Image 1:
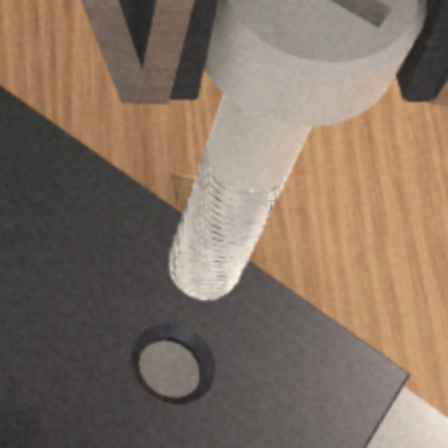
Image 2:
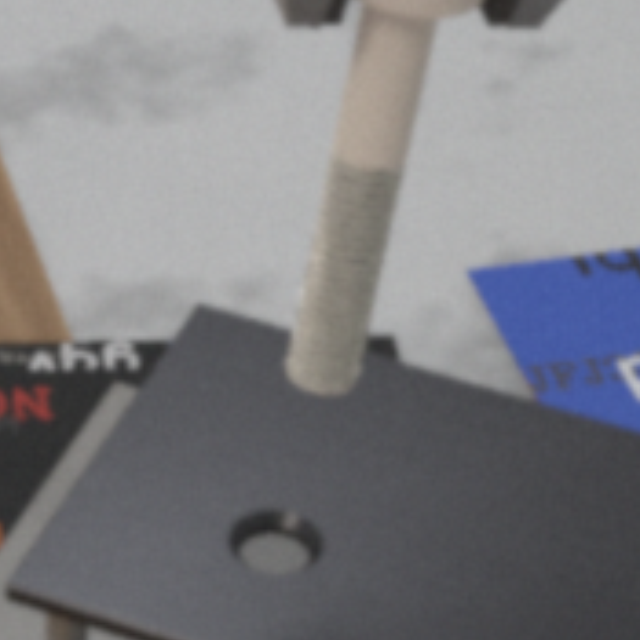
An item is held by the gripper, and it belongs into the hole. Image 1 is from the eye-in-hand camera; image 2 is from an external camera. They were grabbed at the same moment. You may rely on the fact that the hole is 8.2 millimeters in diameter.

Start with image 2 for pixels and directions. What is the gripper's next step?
Swing the item's top 5 deg left and 7 deg to the near side, pivoting on its bottom. Move the item 3.0 mm left. Then push it straight in.
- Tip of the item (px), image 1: (203, 267)
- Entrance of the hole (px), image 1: (173, 363)
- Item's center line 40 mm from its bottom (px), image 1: (281, 75)
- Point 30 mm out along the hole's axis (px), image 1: (242, 256)
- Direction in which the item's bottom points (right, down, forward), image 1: [0.01, 0.48, 0.88]
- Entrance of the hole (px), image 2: (275, 541)
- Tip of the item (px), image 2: (321, 375)
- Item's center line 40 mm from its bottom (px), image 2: (396, 31)
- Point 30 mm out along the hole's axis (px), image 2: (298, 330)
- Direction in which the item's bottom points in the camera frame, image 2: [-0.13, 0.73, 0.67]
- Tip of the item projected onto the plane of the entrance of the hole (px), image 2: (301, 545)
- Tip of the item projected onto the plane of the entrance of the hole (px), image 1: (152, 352)
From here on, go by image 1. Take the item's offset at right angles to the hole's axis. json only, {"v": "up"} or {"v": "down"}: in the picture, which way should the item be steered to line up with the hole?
{"v": "down"}
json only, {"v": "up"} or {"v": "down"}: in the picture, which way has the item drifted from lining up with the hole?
{"v": "up"}
